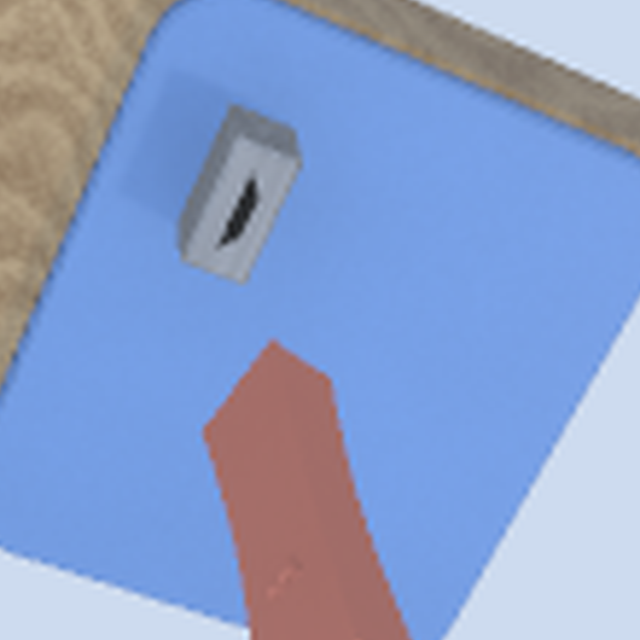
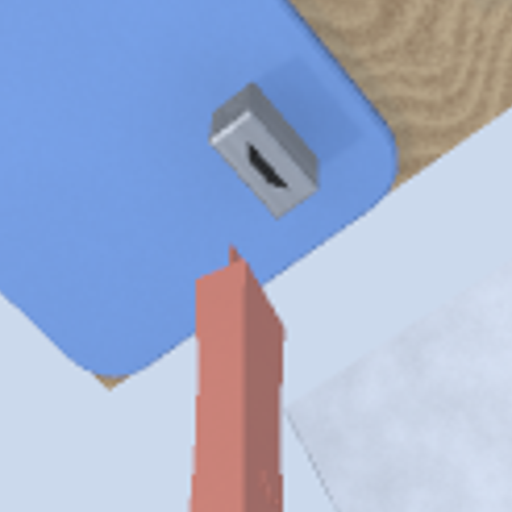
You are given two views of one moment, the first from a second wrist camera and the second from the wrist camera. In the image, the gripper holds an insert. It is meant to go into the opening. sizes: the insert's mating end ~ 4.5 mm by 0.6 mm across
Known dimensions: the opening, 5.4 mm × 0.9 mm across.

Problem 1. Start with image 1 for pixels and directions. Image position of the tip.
(256, 365)

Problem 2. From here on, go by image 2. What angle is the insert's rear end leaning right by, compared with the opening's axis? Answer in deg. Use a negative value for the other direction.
+3

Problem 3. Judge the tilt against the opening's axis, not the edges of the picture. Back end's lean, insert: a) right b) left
a

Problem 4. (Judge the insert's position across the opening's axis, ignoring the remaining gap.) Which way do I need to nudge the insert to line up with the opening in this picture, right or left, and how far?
Right, 1.2 mm

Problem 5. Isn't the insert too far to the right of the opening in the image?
No

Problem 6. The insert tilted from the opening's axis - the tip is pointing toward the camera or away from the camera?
toward

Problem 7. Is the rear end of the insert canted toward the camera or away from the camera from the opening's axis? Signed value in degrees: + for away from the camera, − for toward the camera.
+3

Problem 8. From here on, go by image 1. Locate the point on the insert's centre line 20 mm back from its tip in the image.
(294, 514)

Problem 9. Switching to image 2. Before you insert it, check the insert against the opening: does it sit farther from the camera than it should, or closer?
Closer

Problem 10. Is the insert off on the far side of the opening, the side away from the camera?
No

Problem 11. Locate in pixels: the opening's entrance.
(263, 168)

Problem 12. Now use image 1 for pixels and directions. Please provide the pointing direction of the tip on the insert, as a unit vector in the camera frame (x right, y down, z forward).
[-0.16, -0.49, 0.86]

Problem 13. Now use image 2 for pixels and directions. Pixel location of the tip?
(240, 264)

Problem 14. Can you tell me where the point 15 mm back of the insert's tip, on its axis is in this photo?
(239, 374)

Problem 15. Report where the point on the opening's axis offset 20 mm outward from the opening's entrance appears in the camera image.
(254, 278)

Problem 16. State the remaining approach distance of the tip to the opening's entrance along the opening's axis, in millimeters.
19.8 mm

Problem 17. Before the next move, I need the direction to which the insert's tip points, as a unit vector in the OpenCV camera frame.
[0.01, -0.69, 0.73]

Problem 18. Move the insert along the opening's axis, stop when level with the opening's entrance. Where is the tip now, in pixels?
(251, 155)

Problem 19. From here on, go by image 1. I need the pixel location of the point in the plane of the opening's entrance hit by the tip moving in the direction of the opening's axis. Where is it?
(233, 235)

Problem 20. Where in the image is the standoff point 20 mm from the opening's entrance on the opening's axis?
(265, 344)

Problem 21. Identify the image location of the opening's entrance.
(241, 214)
